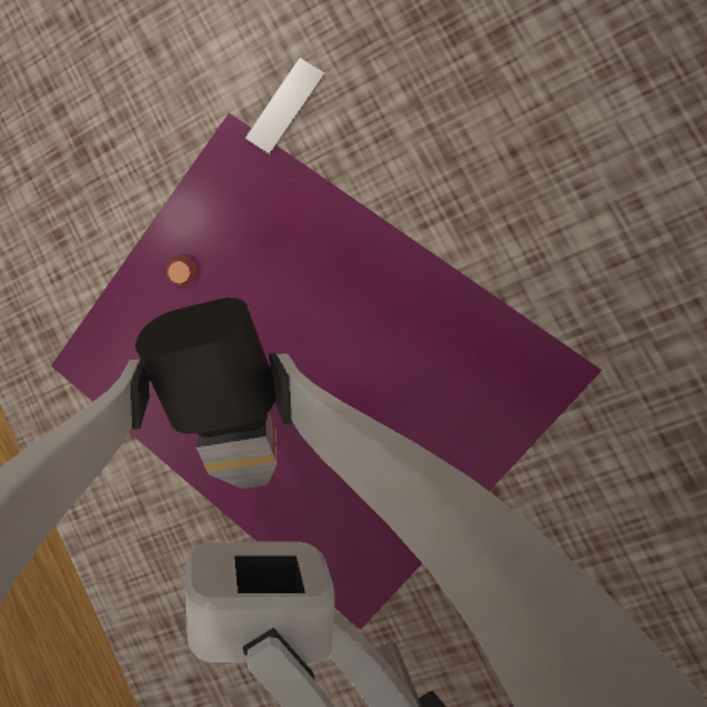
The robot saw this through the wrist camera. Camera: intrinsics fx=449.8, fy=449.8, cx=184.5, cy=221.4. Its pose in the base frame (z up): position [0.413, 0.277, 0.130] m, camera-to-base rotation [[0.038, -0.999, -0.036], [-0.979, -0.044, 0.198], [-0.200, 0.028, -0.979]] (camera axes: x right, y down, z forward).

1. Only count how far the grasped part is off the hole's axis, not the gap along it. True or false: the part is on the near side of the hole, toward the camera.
True

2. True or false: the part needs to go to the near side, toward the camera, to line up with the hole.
False

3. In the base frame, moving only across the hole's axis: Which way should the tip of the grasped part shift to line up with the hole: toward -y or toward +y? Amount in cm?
-y, 0.44 cm

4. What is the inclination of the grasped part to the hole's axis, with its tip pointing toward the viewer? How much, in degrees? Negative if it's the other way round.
-11

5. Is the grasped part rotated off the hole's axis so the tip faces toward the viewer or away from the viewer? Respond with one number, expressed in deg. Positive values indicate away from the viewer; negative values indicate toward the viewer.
+11

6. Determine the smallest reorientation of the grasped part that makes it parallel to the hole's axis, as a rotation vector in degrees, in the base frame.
[2, 11, -17]

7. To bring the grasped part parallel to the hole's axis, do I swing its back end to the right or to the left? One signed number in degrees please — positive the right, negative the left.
+17

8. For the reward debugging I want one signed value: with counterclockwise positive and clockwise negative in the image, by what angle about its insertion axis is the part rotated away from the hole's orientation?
-10°

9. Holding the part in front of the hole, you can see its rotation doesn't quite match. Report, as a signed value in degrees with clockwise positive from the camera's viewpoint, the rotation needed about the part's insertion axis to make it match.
-10 degrees

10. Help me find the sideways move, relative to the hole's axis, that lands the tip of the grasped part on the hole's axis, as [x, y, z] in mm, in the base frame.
[0.6, -4.4, -3.2]

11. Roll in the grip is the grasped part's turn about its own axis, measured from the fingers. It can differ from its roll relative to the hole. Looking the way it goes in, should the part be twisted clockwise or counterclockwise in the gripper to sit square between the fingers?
It should be twisted counterclockwise in the gripper.

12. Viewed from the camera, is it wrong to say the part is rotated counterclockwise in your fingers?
Yes

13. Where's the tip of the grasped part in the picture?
(254, 479)

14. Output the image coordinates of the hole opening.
(268, 573)

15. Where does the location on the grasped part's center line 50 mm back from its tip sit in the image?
(205, 360)

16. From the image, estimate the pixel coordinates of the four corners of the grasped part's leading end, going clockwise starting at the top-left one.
(241, 473), (267, 470), (267, 485), (241, 488)

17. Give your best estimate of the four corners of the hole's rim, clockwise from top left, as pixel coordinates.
(234, 555), (296, 555), (305, 592), (237, 593)

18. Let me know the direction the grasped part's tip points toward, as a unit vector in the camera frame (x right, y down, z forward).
[0.35, 0.90, 0.27]

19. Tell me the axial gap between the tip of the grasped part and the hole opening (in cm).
4.00 cm

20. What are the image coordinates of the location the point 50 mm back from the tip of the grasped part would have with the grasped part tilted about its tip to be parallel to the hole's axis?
(252, 341)

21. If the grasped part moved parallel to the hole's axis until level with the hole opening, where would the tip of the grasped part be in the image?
(255, 579)
